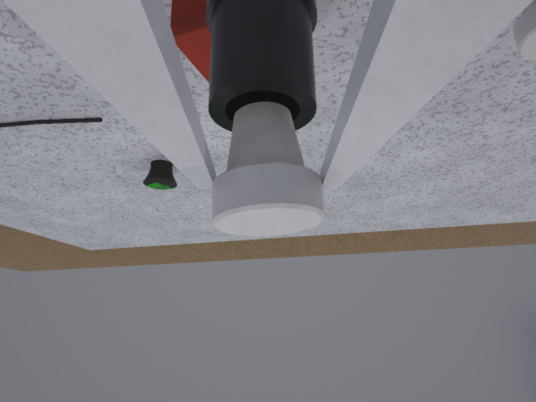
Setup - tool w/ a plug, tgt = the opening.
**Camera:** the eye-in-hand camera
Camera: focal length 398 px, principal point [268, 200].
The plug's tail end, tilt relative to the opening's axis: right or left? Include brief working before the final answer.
Leading end at [262, 117]
30 mm back along its center line: [267, 205]
If it were straight, that would be at [263, 205]
The difference has a component of 4.5 px right
At about 3.34 px/mm, that's 4.5 / 3.34 = 1.3 mm
Its tail end leans asin(1.3 / 30) = 2° that way, so its leading end points left
Answer: Right
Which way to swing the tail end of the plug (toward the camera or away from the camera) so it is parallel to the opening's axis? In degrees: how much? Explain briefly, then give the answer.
If it were straight, the plug would be seen about 60° from end-on
It's seen about 60° from end-on
Its tail end leans 60 - 60 = 0°
Answer: 0°
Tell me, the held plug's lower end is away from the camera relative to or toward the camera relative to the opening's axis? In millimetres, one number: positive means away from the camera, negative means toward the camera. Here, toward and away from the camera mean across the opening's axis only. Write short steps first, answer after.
Leading end at [262, 117], opening at [262, 111]
Gap along the axis ≈ 1.5 mm
Pushed straight in, it lands at [262, 113]
Its miss has a component of 1.4 px away from the camera
Scale that way ≈ 1.62 px/mm
Offset = 1.4 / 1.62 = 0.9 mm
Answer: 0.9
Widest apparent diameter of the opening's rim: 75 px
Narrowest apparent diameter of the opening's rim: 39 px
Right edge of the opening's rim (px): [299, 111]
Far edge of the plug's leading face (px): [262, 131]
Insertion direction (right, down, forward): [-0.01, -0.95, 0.31]
